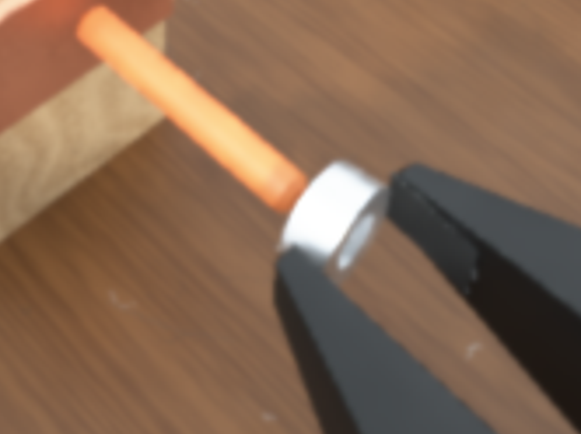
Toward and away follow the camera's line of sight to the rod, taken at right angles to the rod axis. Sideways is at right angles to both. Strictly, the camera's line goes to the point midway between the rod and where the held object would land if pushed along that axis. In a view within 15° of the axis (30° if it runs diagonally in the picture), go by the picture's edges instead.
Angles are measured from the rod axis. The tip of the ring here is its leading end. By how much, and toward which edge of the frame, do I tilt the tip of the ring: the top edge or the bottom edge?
7° toward the top edge

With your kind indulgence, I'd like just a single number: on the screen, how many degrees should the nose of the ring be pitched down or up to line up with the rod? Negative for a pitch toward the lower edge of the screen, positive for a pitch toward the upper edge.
+7°

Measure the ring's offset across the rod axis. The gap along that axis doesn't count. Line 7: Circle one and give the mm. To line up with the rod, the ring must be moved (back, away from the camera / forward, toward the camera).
Back, away from the camera, 17.5 mm
